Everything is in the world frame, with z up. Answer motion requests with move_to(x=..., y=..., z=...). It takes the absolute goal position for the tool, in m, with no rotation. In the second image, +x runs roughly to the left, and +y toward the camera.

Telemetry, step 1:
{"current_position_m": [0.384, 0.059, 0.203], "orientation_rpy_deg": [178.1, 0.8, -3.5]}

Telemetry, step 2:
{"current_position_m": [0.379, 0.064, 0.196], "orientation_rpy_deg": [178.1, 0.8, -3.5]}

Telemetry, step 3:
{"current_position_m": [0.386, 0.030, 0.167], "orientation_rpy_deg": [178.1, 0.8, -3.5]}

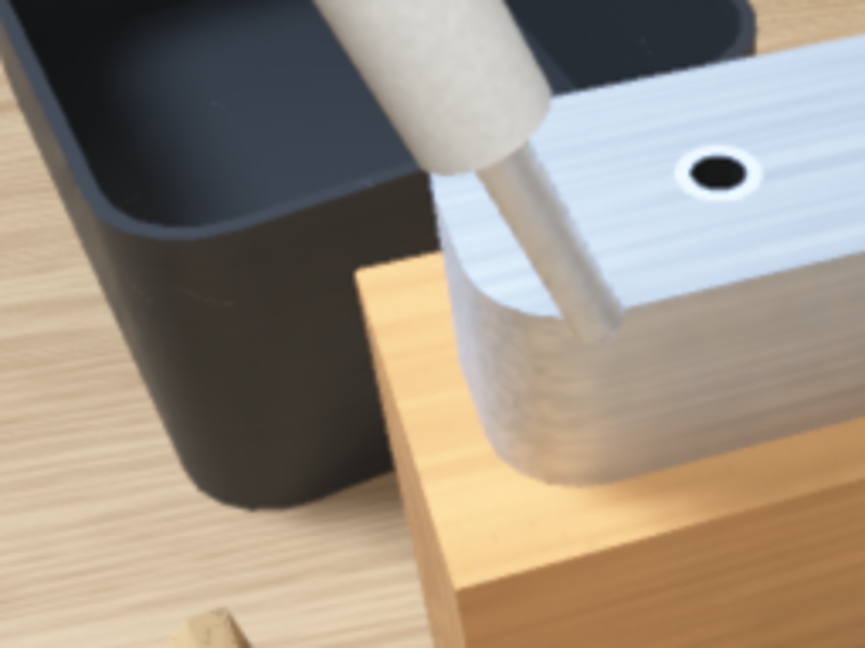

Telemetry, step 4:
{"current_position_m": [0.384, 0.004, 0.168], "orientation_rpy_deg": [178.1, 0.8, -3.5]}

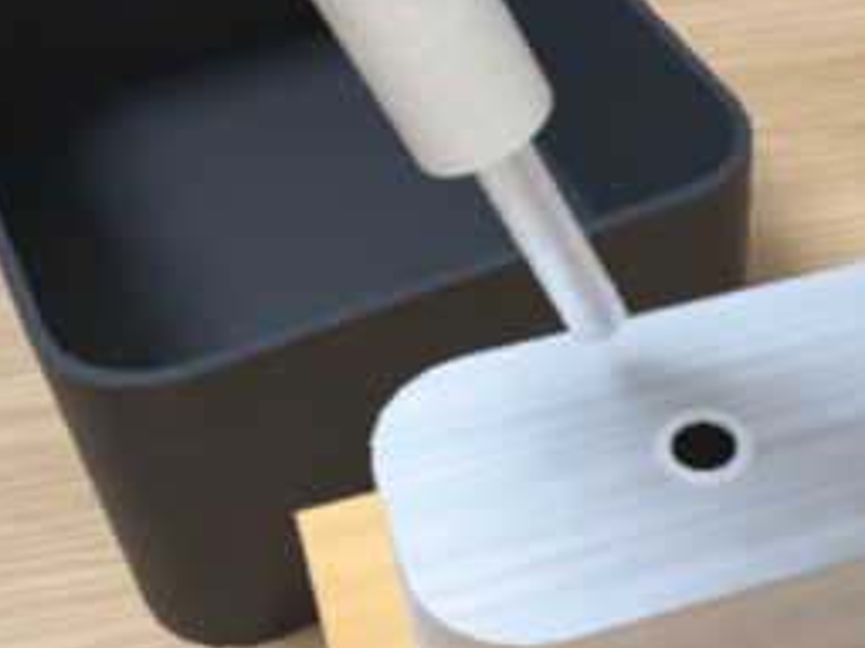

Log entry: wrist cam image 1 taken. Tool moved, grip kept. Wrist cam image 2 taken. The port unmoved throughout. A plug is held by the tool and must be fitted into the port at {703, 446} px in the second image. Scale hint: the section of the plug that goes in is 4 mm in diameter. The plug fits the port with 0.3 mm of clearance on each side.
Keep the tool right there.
move_to(x=0.384, y=0.004, z=0.168)

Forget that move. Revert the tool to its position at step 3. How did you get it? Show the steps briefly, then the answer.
Now at [0.384, 0.004, 0.168]
Move by [0.002, 0.026, -0.001]
x: 0.384 + 0.002 = 0.386
y: 0.004 + 0.026 = 0.030
z: 0.168 - 0.001 = 0.167
Answer: move_to(x=0.386, y=0.030, z=0.167)
